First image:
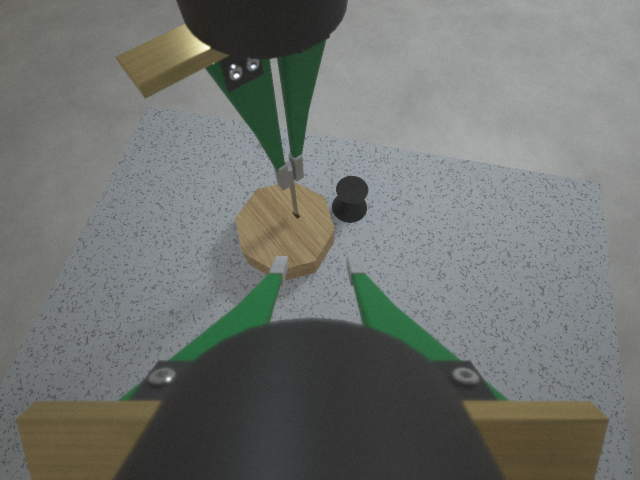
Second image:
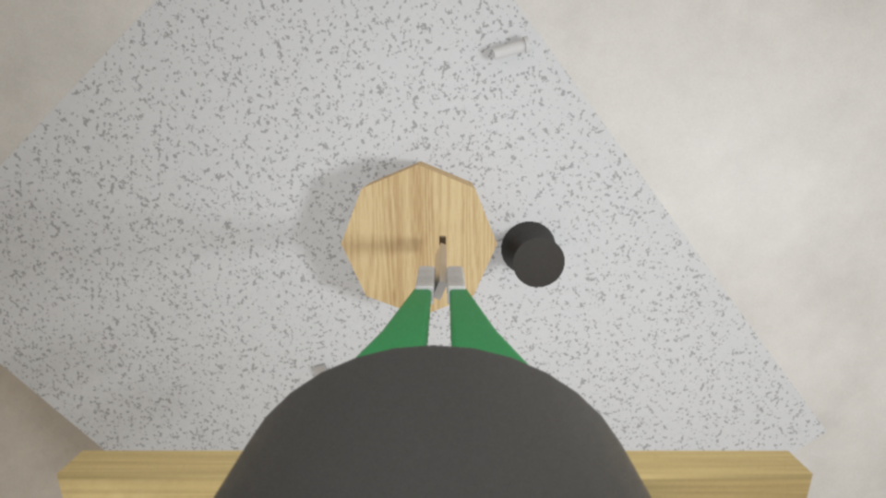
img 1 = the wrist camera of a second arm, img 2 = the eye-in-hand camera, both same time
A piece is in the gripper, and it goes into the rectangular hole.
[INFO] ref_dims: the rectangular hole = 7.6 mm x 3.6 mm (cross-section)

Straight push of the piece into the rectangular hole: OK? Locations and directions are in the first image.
Not yet. Turn the piece 22.8° counterclockwise, as seen from its rear end. Move the piece 1 mm away from the camera. Then push it straight in.
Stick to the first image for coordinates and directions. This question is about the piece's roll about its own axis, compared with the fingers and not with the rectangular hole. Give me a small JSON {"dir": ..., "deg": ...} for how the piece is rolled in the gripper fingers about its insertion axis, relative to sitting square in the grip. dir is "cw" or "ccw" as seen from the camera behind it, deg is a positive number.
{"dir": "cw", "deg": 22.8}
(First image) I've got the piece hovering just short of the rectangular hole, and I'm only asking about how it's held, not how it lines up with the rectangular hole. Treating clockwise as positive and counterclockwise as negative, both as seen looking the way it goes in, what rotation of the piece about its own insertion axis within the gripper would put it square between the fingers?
-22.8°
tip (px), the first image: (295, 209)
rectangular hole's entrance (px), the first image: (296, 214)
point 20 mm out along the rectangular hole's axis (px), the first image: (294, 202)
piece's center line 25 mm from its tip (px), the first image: (293, 193)
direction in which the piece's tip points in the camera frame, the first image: [0.00, 0.39, 0.92]
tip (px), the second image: (441, 250)
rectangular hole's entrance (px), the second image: (442, 242)
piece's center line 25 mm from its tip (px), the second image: (440, 264)
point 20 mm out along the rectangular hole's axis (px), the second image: (442, 252)
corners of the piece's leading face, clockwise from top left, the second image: (440, 242), (446, 245), (441, 257), (435, 255)
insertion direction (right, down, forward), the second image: [0.00, -0.25, 0.97]
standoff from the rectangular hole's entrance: 11 mm
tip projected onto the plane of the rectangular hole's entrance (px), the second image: (441, 244)
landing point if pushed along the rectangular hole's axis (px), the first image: (296, 216)
